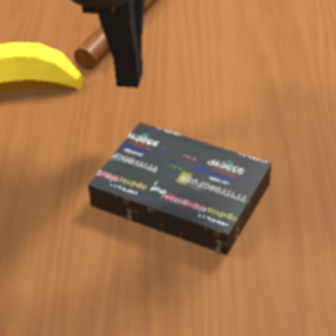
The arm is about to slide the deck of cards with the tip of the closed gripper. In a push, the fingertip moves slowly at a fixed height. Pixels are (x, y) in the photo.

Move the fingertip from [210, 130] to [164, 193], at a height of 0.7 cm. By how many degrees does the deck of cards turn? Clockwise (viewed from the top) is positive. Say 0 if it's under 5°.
-24
